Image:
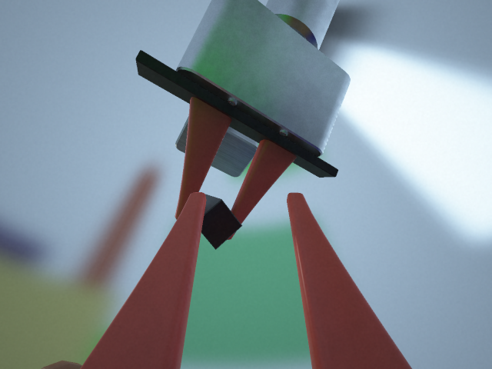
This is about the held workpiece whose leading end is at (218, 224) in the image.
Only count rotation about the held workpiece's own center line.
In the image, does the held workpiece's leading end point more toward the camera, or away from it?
Toward
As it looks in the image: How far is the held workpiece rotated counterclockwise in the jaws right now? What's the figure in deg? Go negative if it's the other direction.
-27
